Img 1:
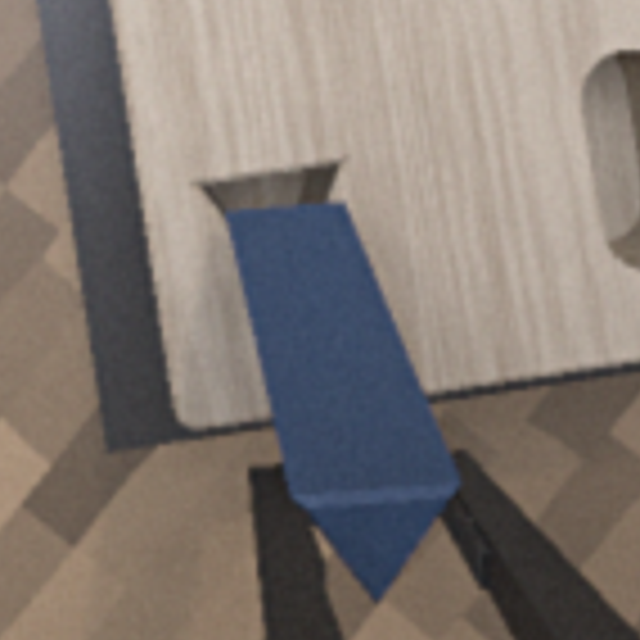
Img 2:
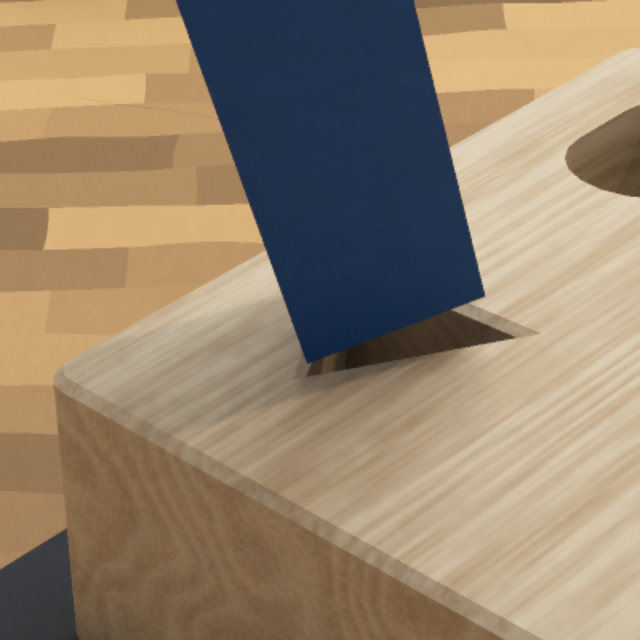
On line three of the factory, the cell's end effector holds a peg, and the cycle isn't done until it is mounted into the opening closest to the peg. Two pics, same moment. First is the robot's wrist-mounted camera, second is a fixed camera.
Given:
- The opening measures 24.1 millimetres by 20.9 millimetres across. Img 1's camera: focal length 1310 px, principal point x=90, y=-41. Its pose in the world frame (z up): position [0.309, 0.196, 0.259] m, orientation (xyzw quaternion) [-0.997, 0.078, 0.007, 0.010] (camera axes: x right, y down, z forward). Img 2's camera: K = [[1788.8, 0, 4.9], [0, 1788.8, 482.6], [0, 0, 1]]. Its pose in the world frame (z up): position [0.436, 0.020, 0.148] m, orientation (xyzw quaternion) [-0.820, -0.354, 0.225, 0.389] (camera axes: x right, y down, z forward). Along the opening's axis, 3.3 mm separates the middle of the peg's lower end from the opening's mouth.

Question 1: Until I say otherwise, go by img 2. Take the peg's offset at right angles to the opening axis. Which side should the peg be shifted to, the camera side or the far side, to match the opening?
The far side, 2.0 mm.
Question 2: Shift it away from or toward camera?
Away
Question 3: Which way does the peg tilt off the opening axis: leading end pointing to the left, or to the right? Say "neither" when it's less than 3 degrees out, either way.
right
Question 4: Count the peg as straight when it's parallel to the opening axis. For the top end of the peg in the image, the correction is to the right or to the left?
right
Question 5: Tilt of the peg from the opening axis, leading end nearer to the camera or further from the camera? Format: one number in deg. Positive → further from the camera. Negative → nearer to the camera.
15
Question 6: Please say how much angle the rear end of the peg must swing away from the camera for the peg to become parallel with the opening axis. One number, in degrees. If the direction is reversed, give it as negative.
15
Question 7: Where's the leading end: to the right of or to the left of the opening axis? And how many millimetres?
1.1 mm left
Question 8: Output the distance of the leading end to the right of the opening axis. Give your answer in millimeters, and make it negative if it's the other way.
-1.1
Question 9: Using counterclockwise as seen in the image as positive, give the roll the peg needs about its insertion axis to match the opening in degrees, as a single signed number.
4
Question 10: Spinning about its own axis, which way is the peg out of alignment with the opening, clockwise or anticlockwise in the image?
It's out clockwise.
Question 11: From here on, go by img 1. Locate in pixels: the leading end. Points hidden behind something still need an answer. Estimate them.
x=284, y=234
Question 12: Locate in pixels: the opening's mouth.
x=277, y=217
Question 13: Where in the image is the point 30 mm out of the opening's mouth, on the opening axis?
x=304, y=254
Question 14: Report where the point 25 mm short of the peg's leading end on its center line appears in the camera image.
x=312, y=324
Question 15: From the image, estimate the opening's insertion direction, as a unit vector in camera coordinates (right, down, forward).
[0.02, 0.02, 1.00]
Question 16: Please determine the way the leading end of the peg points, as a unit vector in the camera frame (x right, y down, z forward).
[-0.02, -0.32, 0.95]
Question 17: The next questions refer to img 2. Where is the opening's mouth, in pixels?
x=391, y=318
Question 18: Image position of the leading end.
x=381, y=302
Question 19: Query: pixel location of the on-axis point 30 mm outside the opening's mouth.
x=401, y=61
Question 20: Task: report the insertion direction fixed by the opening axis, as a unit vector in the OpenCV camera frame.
[0.09, 0.80, 0.60]
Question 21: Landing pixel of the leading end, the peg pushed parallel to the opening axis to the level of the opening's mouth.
x=380, y=328
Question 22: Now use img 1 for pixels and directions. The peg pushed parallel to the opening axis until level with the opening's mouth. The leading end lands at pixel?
x=282, y=230
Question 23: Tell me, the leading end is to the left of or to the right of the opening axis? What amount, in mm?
0.8 mm right
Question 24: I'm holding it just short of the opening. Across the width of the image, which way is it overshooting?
To the right.
